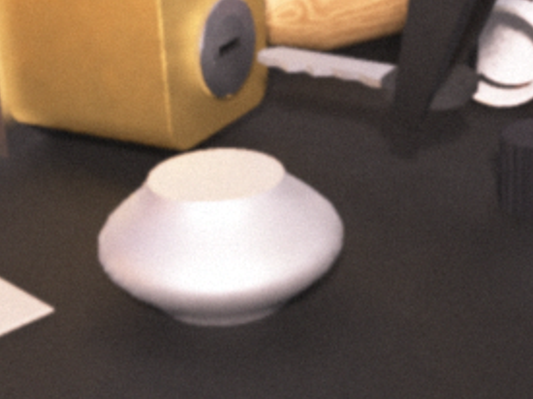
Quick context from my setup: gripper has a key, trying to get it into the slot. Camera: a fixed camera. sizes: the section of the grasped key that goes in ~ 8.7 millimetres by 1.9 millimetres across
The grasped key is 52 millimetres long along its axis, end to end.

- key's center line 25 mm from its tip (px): [358, 72]
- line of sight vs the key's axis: 59 degrees
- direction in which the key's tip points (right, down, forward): [-0.83, -0.19, 0.52]
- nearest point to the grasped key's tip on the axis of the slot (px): [264, 50]
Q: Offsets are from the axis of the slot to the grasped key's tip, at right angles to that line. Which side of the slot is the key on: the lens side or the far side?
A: the lens side
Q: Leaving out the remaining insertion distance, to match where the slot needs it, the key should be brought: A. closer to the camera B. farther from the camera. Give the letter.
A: B
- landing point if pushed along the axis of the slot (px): [225, 50]
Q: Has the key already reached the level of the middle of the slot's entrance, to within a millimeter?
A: no
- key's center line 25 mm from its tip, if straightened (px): [359, 67]
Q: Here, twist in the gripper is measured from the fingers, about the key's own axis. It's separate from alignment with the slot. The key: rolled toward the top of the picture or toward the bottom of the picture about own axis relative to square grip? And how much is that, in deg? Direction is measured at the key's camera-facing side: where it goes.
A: 12 degrees up
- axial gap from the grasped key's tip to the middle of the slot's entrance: 9.4 mm
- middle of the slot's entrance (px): [229, 46]
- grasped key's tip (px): [260, 55]
